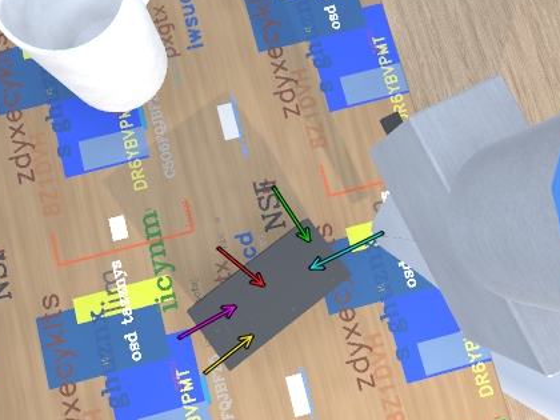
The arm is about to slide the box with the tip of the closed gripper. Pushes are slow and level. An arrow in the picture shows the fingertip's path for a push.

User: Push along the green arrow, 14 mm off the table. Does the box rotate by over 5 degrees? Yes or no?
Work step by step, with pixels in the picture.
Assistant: The push goes from (273, 187) to (308, 240).
In the picture, it goes mostly down.
The center of mass is at (268, 289).
The push's line passes right of the center of mass.
Pushing down, right of the center of mass, turns it clockwise.
Answer: Yes
